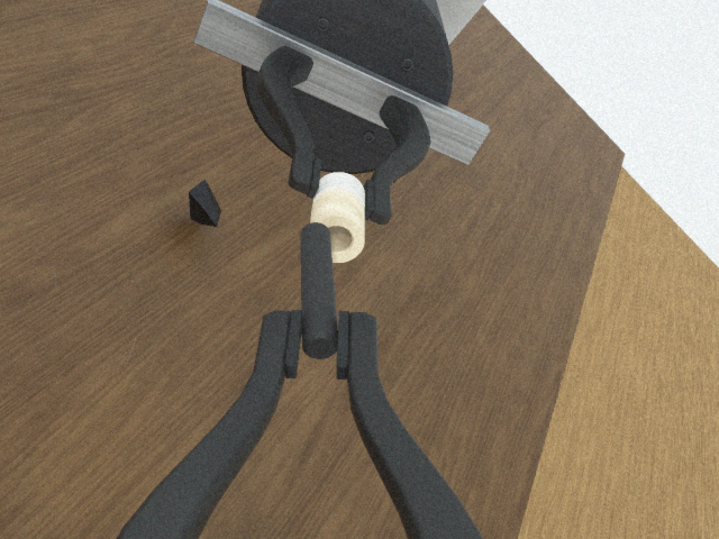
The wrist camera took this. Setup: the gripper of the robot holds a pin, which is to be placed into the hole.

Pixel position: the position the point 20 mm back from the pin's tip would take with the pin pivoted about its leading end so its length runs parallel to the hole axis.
(310, 280)
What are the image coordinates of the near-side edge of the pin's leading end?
(315, 223)
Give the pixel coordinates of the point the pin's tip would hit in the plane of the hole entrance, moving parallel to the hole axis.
(315, 227)
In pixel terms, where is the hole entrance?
(336, 240)
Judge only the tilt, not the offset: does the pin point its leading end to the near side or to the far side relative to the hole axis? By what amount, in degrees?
Far side, 1°
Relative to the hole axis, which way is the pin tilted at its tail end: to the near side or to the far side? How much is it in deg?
Near side, 1°
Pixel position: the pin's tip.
(315, 233)
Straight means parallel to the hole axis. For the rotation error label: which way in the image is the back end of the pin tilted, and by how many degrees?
Right, 5°
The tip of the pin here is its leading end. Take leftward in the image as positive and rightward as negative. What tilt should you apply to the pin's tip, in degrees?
-5°
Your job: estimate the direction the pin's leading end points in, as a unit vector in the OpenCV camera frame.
[-0.08, -0.59, 0.80]
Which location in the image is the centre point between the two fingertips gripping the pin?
(320, 316)
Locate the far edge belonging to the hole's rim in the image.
(335, 252)
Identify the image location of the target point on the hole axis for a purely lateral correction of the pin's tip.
(336, 246)
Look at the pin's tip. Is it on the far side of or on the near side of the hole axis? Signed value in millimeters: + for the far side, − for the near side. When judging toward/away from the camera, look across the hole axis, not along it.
-3.5
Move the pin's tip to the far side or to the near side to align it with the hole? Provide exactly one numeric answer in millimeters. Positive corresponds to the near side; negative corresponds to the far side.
-3.5
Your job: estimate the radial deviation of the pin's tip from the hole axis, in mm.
6.6 mm
